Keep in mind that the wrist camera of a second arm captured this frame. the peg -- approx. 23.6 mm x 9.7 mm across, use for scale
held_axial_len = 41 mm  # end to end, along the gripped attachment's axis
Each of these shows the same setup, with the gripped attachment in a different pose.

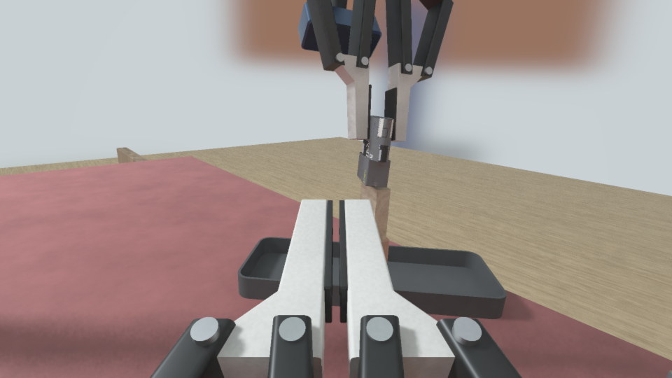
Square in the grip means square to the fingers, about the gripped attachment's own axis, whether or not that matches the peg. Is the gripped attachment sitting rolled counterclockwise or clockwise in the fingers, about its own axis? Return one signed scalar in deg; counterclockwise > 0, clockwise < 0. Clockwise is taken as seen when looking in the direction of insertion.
-13.4
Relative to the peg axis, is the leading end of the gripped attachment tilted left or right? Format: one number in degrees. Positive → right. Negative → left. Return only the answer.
-3.0
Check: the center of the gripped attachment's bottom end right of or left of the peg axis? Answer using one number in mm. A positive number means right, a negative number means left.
-2.9
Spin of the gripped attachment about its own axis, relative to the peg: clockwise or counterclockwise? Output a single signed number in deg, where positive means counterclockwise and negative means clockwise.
-13.3
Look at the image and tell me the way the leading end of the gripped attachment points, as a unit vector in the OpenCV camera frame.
[-0.10, 0.96, 0.26]

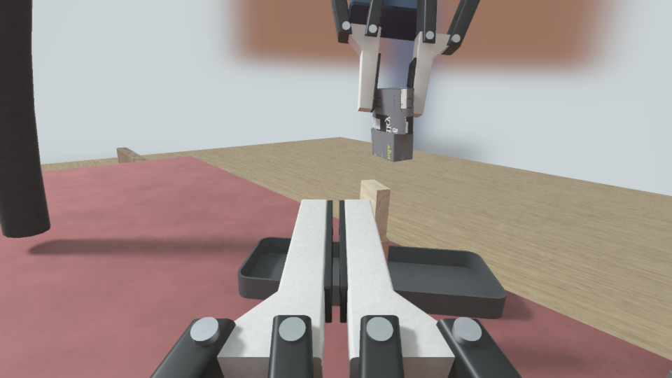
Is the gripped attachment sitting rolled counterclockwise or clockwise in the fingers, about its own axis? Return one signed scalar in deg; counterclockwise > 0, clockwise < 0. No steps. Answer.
23.2
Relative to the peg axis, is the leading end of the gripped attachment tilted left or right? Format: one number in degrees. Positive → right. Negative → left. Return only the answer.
4.5
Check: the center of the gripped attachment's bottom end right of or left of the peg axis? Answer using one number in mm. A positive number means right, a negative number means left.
8.4
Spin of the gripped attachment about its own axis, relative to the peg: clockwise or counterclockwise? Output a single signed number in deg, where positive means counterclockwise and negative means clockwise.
1.9
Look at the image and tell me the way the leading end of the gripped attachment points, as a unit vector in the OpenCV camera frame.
[0.04, 0.95, 0.32]

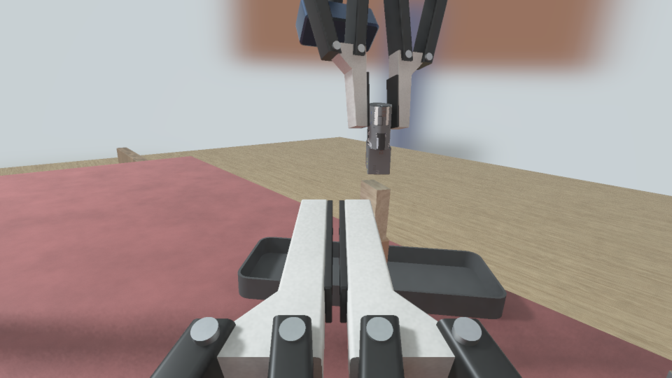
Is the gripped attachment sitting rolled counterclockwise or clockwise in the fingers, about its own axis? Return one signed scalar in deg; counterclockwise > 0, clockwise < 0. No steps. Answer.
-23.2
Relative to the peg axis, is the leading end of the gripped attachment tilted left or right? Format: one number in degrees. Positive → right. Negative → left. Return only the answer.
1.9
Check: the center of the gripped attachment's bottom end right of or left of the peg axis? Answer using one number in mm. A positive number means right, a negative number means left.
0.2
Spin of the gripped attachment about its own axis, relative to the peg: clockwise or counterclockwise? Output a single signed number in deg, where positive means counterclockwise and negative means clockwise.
-23.3
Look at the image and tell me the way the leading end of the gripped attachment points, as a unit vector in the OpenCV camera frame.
[0.00, 0.95, 0.32]

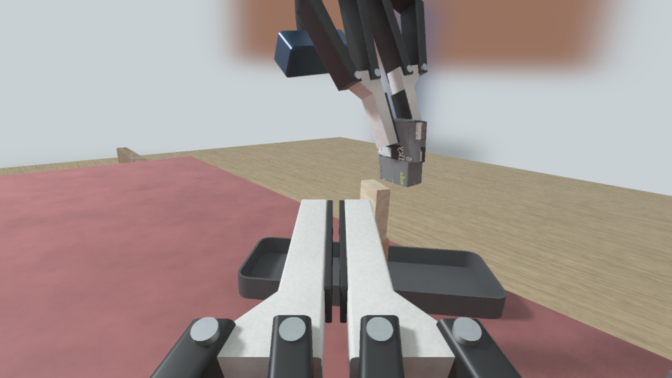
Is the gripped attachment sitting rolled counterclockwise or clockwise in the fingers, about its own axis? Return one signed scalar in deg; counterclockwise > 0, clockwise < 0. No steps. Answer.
-0.4
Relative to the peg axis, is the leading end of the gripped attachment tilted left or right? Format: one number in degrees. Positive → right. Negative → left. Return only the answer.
3.9
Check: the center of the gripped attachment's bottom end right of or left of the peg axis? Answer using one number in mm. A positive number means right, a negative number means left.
15.6
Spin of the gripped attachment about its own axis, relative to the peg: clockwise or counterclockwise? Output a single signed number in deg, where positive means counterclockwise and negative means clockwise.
14.7
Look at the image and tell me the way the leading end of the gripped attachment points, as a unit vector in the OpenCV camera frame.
[0.03, 0.95, 0.32]

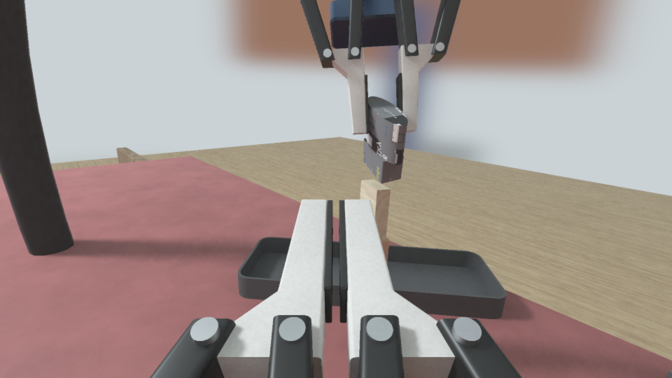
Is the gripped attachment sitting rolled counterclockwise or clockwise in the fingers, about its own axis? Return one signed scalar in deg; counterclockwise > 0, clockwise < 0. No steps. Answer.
20.7
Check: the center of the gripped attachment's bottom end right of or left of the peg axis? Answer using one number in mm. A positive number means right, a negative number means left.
2.9
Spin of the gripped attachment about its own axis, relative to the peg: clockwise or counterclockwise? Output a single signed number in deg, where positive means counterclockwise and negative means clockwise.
0.0
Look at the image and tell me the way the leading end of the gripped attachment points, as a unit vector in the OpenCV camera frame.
[0.01, 0.78, 0.63]

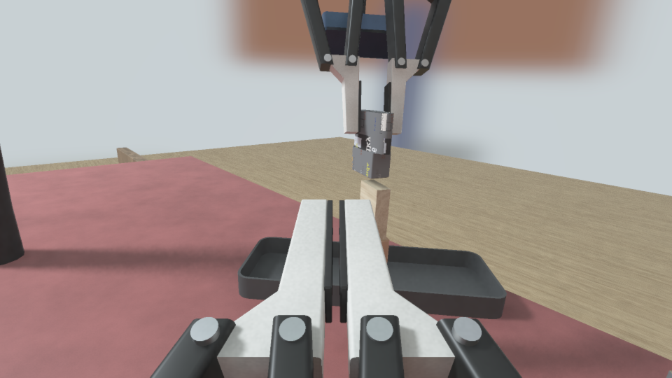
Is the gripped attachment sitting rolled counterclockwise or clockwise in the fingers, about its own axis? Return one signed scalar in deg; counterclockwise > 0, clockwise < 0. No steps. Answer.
19.2
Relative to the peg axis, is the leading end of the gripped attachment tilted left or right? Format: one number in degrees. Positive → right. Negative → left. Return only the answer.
0.0
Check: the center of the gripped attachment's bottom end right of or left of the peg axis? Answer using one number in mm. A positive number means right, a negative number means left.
-4.5
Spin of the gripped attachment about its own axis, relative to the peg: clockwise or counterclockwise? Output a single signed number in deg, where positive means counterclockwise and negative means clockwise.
4.0
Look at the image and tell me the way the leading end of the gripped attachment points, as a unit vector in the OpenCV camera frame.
[-0.04, 0.96, 0.29]

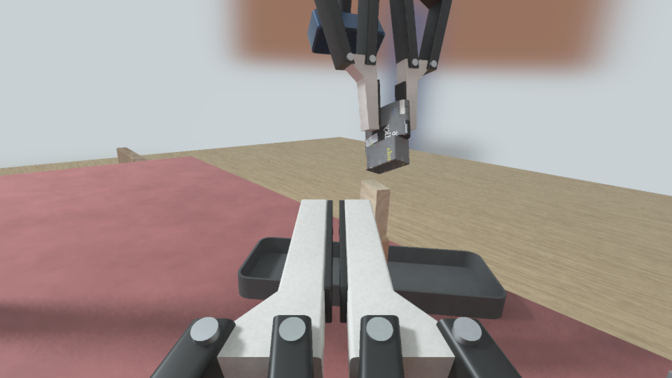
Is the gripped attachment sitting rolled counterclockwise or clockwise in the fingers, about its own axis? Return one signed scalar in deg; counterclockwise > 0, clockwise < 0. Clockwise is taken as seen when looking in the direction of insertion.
17.5
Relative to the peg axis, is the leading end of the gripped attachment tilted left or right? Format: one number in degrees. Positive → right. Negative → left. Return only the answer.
4.8
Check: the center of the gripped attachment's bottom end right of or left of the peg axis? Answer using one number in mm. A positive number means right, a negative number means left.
6.6
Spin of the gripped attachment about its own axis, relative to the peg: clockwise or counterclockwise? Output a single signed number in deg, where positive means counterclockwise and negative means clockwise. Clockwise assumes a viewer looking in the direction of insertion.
14.5
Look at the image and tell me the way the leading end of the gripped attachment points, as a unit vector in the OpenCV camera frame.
[-0.03, 0.96, -0.27]

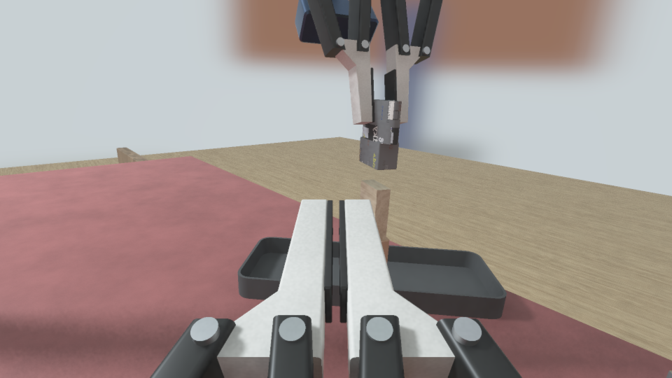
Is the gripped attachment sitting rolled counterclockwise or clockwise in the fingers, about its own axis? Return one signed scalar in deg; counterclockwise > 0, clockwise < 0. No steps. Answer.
0.0
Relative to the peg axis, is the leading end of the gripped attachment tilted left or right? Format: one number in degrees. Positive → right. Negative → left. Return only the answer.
0.0
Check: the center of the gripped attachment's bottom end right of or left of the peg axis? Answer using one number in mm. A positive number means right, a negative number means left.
0.0
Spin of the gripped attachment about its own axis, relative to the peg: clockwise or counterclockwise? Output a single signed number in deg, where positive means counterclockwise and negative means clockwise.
0.0
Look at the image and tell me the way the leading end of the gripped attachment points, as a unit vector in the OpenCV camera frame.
[-0.04, 0.96, 0.29]
